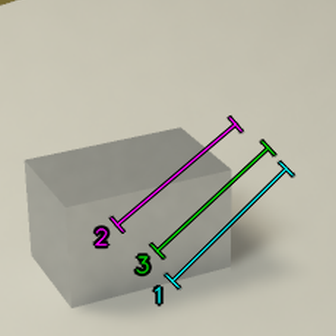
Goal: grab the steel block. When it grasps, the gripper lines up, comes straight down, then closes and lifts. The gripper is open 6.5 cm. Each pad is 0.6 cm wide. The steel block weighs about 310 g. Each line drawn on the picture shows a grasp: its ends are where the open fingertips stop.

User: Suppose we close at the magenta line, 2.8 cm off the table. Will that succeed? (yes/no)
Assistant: no
